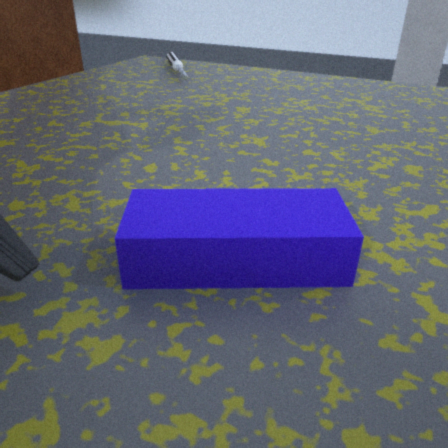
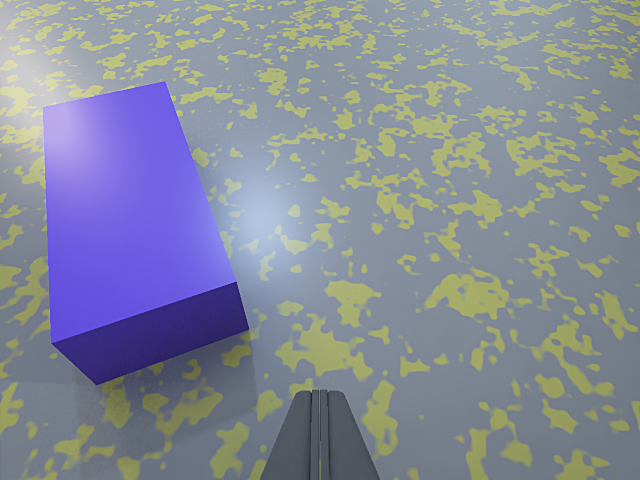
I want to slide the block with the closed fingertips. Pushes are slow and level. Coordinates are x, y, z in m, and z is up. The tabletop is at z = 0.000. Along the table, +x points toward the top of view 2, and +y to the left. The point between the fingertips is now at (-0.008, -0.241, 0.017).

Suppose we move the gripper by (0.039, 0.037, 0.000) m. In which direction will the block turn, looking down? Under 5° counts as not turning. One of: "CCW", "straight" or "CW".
straight

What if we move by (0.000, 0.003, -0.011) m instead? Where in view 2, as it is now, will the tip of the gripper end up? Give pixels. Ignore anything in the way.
(307, 412)

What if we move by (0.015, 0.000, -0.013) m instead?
(319, 358)

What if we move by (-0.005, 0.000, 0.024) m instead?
(319, 380)

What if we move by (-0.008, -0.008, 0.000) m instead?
(356, 432)
